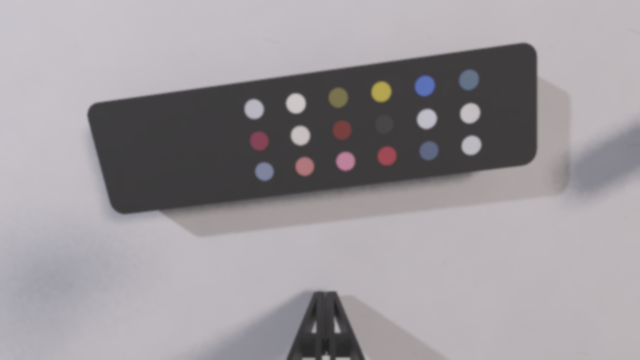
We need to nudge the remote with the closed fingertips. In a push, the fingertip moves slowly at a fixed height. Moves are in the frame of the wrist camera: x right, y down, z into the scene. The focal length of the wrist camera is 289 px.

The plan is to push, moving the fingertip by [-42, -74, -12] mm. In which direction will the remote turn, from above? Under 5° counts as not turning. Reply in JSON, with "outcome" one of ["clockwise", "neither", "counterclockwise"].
{"outcome": "clockwise"}

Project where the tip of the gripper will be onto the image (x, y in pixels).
[228, 141]

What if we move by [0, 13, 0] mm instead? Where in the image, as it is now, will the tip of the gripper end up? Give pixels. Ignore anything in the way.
[325, 326]

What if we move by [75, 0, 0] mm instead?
[484, 300]

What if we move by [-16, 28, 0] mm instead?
[292, 358]
